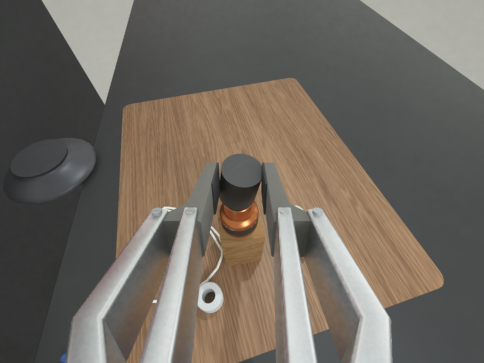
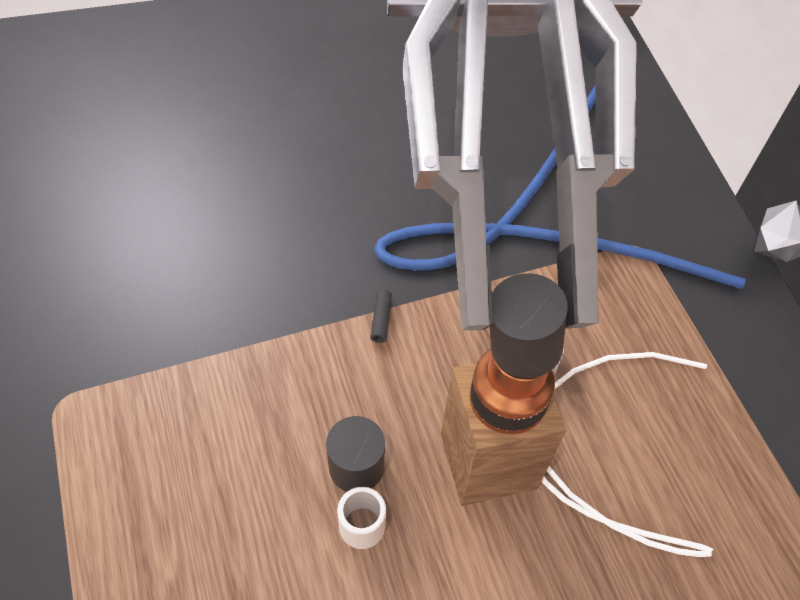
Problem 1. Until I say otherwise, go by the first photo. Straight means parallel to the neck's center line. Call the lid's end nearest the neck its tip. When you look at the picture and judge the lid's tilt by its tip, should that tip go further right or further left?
The tip should go further right.
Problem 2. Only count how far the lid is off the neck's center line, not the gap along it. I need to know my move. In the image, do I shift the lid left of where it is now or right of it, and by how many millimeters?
Right of it, 0.6 mm
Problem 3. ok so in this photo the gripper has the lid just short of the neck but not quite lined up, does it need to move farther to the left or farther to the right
farther to the right
